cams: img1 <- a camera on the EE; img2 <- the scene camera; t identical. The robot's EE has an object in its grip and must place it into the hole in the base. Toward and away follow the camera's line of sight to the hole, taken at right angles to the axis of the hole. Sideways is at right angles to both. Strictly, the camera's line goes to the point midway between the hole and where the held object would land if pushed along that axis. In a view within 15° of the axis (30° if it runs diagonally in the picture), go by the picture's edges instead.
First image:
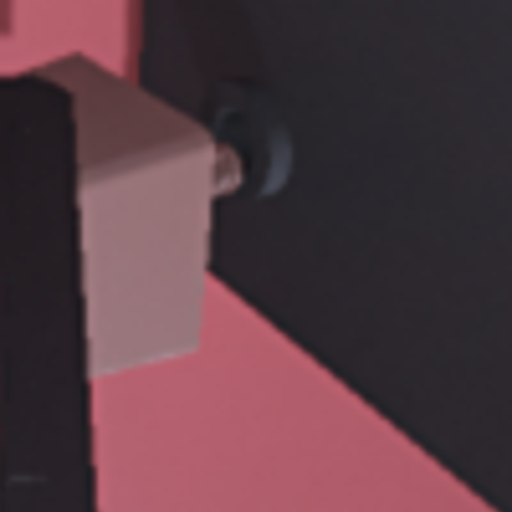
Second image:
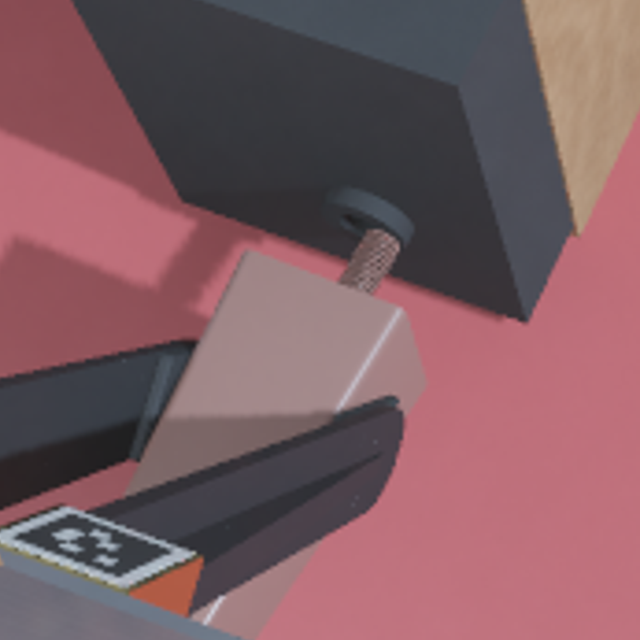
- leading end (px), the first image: [226, 166]
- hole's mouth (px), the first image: [233, 140]
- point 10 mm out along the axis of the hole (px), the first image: [164, 159]
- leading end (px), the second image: [383, 239]
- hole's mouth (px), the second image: [362, 228]
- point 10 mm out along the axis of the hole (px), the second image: [332, 285]
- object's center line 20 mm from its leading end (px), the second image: [318, 351]
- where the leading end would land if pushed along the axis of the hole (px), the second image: [384, 237]
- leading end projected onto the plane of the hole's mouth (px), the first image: [228, 165]

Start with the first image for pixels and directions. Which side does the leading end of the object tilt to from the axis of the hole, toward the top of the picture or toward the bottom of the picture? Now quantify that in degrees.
1° up

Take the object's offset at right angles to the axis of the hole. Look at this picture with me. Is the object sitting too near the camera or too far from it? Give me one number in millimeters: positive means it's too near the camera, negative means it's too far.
-2.5 mm

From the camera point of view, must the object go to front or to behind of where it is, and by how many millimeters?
To front, 2.5 mm

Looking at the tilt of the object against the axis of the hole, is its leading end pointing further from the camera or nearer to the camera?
further
